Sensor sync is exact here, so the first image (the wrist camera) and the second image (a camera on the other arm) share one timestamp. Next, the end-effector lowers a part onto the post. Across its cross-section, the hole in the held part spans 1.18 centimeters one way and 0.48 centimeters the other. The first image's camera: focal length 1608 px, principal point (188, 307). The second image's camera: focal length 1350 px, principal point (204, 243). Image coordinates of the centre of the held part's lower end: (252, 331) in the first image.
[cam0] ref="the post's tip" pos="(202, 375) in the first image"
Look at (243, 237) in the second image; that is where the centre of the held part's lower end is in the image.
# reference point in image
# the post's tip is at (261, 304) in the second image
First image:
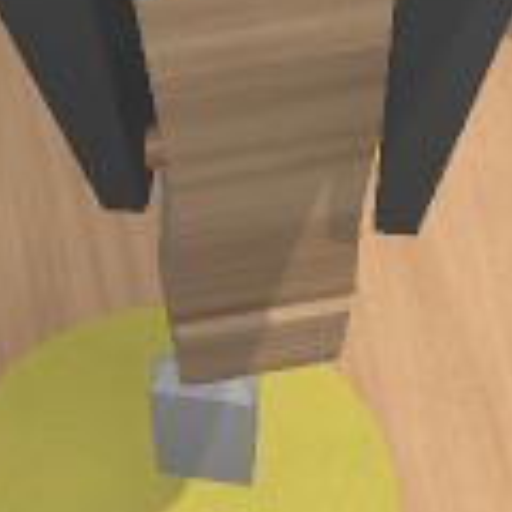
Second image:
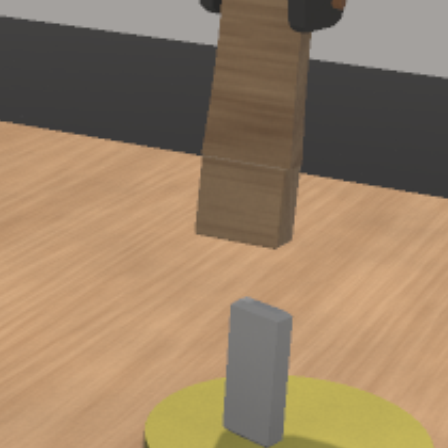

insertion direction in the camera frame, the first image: [0.03, 0.44, 0.90]
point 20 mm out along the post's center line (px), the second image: (269, 201)
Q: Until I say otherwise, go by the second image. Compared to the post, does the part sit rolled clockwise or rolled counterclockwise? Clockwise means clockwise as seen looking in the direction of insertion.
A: counterclockwise
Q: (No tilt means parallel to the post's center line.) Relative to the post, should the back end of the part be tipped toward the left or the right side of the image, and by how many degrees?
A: Toward the left side, 2.1 degrees
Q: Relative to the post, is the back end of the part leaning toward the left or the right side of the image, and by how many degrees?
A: Toward the right side, 2.1 degrees
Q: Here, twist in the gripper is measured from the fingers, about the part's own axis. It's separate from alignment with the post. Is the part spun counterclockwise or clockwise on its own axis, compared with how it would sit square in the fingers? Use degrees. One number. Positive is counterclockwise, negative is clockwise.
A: 17.3
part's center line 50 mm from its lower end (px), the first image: (268, 92)
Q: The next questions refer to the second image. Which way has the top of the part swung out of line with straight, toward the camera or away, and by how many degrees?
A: Away from the camera, 5.4°
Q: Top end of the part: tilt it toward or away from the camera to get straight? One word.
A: toward
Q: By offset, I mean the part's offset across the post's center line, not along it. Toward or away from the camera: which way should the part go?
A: Toward the camera
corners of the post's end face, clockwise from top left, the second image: (239, 299), (247, 296), (284, 310), (277, 313)
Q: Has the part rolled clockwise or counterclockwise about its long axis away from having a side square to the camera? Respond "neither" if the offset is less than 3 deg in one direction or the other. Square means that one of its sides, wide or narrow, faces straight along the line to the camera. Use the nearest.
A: clockwise
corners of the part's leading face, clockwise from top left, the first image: (164, 303), (322, 275), (341, 360), (180, 389)
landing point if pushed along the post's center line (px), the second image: (239, 297)
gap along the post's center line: 11.7 mm
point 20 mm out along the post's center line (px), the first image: (197, 290)
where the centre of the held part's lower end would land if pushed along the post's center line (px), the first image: (252, 379)
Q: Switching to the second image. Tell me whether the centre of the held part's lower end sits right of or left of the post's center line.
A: left
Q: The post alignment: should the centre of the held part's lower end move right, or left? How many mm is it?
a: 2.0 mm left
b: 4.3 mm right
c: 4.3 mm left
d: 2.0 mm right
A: b
